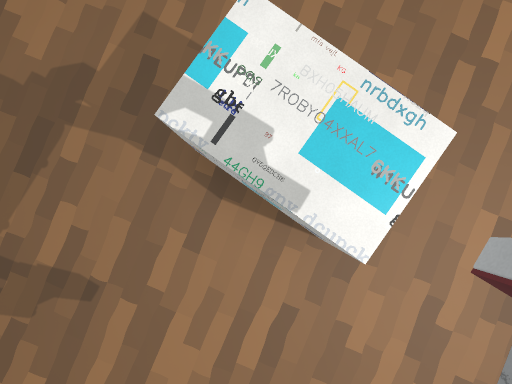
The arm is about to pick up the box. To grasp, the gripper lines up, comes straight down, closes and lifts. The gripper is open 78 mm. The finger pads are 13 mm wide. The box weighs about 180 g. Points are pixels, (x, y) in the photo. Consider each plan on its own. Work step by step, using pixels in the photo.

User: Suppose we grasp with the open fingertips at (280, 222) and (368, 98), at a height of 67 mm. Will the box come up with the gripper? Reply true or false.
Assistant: Way in: clear.
The fingers overlap it by 32 mm from their tips.
Width at the pads: 66 mm
Once gripped, the pads press on it head-on.
Weight: about 180 g
Center of mass: (292, 144), 18 mm horizontally from the middle of where it's gripped
The pads can hold that.
Answer: true

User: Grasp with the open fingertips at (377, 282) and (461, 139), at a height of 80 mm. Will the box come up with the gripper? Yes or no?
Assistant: Way in: clear.
Between the pads: nothing. They close 5 mm to the side of it.
Answer: No

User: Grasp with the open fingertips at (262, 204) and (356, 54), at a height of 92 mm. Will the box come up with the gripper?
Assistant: Way in: clear.
The fingers overlap it by 7 mm from their tips.
Width at the pads: 66 mm
Once gripped, the pads press on it head-on.
Weight: about 180 g
Center of mass: (292, 144), 3 mm horizontally from the middle of where it's gripped
The pads can hold that.
Answer: Yes.

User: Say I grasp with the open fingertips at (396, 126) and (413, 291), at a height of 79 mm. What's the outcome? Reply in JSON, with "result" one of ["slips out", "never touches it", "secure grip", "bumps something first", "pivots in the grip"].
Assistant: Way in: a finger hits the box at (400, 115).
Answer: {"result": "bumps something first"}

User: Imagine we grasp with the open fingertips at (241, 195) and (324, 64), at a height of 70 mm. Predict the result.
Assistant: Way in: clear.
The fingers overlap it by 29 mm from their tips.
Width at the pads: 66 mm
Once gripped, the pads press on it head-on.
Weight: about 180 g
Center of mass: (292, 144), 8 mm horizontally from the middle of where it's gripped
The pads can hold that.
Answer: It's held firmly, and lifts cleanly.

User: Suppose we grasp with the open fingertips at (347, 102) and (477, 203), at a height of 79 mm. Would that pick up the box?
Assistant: Way in: a finger hits the box at (349, 99).
Answer: No
